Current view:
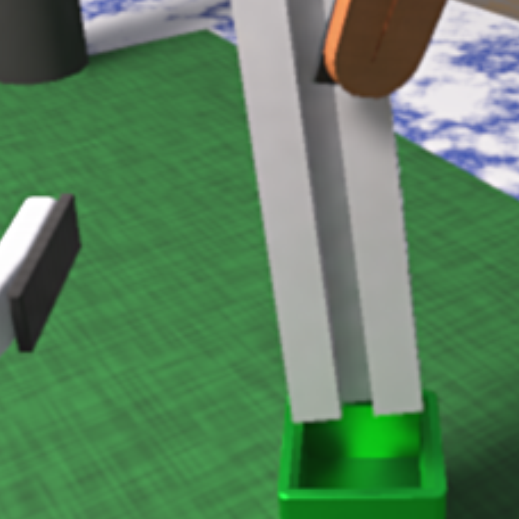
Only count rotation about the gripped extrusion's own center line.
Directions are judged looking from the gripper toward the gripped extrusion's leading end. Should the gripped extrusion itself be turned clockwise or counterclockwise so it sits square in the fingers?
Counterclockwise
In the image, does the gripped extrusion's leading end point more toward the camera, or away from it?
Away
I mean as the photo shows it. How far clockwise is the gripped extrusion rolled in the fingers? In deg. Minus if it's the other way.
+27
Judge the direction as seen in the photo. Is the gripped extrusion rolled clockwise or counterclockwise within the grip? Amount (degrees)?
27° clockwise
